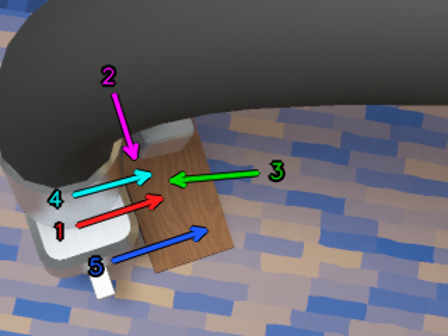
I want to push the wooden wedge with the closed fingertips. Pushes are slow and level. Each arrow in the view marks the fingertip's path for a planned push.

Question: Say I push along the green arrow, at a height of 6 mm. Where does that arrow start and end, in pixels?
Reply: From (257, 173) to (172, 180)

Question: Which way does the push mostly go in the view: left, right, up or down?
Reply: left

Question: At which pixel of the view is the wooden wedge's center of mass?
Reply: (167, 179)

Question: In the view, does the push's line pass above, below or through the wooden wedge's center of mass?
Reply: Through it

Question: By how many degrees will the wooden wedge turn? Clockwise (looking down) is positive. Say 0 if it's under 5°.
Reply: 0
